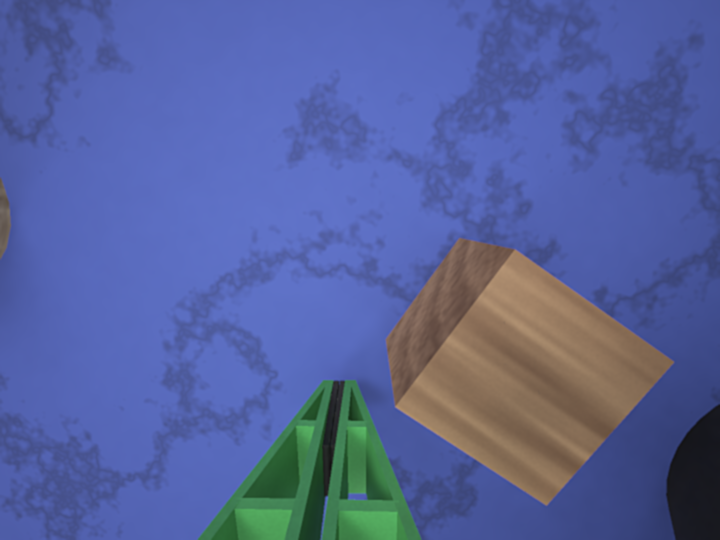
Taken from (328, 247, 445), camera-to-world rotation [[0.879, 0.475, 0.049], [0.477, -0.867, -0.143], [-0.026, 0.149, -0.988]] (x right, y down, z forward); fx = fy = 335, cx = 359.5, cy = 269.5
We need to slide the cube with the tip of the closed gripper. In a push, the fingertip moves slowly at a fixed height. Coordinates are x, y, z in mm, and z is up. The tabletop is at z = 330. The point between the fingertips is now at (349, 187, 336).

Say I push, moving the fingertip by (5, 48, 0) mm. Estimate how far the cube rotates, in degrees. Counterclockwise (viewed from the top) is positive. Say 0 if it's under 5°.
-49

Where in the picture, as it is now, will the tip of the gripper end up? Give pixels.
(421, 290)

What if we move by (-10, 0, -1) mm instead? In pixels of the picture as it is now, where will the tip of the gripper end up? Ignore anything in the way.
(314, 385)

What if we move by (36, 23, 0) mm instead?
(463, 393)
